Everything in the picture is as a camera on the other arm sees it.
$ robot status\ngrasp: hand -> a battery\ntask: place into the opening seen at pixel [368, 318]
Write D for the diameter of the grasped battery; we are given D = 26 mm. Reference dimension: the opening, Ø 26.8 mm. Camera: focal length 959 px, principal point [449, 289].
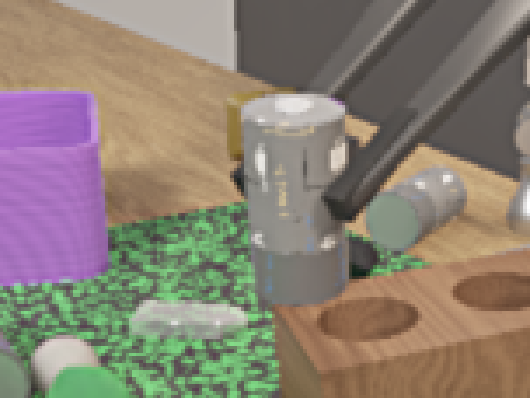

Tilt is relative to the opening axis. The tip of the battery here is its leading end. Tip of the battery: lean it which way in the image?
Right

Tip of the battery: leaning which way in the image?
Left

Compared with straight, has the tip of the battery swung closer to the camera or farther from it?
farther

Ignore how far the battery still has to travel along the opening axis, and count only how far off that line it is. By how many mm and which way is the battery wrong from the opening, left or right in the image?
17 mm left

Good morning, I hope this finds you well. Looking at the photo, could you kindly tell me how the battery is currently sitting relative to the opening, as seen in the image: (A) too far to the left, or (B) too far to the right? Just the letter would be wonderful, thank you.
A

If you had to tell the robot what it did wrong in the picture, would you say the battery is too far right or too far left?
I'd say it's too far left.

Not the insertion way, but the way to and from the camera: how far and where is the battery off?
23 mm too far from the camera
